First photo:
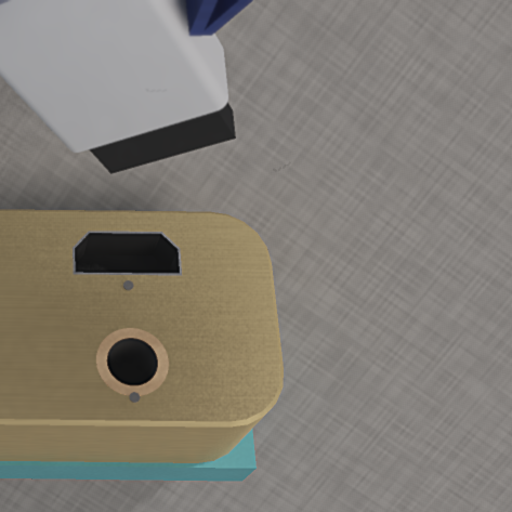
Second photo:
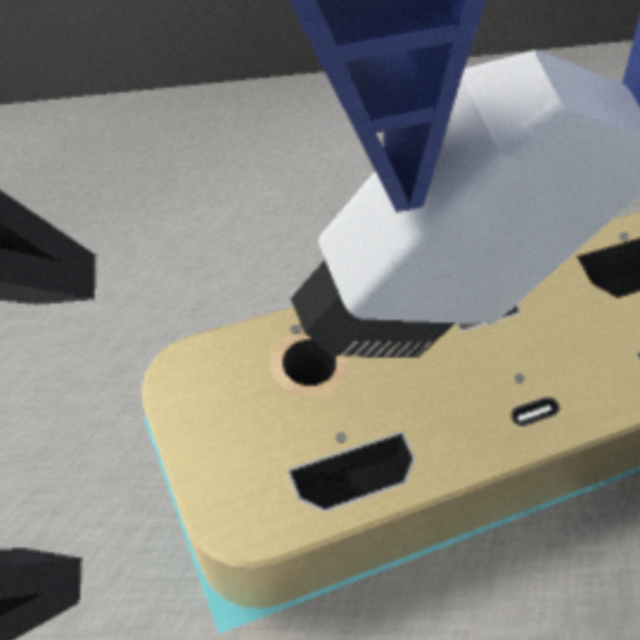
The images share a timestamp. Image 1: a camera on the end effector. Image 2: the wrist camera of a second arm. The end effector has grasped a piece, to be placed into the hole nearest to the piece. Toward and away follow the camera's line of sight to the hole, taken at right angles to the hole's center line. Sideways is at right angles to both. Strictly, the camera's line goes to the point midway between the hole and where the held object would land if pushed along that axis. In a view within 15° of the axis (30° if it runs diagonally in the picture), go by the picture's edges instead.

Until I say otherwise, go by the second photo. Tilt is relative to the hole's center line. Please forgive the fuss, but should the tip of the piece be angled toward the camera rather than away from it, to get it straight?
No
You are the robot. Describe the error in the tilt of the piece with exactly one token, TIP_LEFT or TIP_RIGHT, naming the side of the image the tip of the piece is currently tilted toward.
TIP_LEFT
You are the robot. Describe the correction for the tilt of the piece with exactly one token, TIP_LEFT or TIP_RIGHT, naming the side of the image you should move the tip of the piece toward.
TIP_RIGHT
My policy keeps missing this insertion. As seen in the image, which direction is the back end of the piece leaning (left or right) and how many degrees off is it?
Right, 29.0 degrees
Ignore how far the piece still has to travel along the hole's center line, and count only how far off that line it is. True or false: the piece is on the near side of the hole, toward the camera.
False
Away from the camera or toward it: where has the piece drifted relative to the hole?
Away from it
